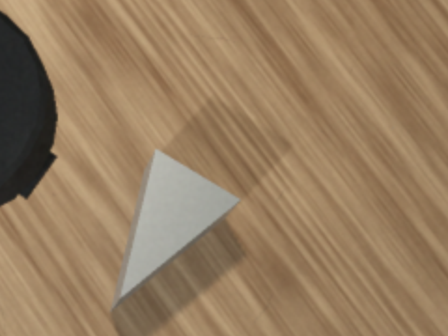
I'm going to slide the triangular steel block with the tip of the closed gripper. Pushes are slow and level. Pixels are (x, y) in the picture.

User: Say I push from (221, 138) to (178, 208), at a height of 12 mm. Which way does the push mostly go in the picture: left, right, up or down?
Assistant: down

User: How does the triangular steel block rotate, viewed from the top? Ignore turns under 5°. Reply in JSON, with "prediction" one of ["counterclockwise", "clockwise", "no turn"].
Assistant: {"prediction": "no turn"}
